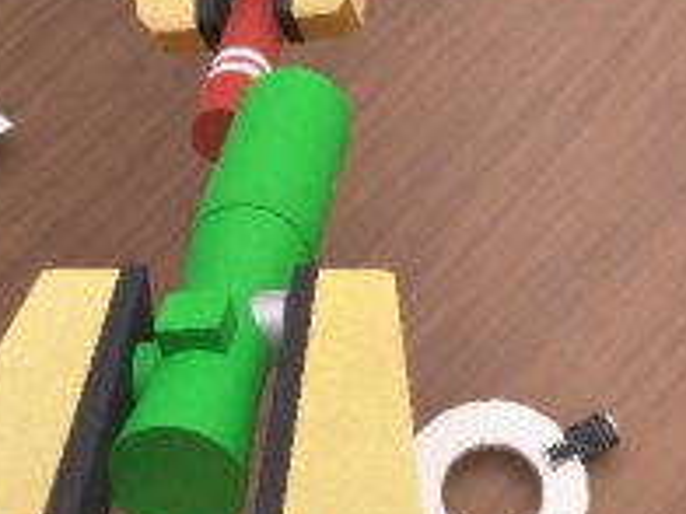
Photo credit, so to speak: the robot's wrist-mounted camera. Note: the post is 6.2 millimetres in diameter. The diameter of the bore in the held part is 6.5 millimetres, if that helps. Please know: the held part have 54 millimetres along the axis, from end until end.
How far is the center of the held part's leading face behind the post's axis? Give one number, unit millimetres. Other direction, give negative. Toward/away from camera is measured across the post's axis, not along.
-4.8
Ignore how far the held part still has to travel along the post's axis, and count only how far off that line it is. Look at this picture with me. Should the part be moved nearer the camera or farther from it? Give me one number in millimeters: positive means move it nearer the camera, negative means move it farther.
-4.8 mm
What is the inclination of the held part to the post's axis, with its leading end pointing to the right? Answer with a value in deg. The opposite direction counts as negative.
2
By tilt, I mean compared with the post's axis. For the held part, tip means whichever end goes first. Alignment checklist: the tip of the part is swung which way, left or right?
right
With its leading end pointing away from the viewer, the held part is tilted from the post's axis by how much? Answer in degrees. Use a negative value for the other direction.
-1
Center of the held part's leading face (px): (296, 116)
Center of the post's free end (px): (222, 137)
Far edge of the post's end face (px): (215, 164)
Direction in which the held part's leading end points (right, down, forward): [0.05, -0.57, 0.82]
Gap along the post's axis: 0.5 mm
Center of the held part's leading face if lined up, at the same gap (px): (221, 140)
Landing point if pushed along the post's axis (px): (297, 113)
